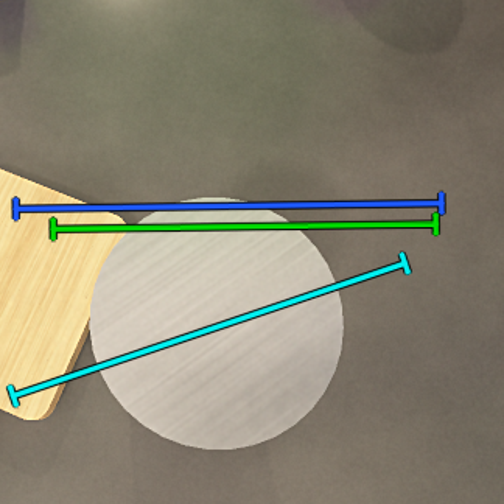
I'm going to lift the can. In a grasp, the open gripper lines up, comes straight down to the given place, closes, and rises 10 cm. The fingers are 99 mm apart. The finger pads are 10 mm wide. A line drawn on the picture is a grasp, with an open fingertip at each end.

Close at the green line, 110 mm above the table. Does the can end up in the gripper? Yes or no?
No
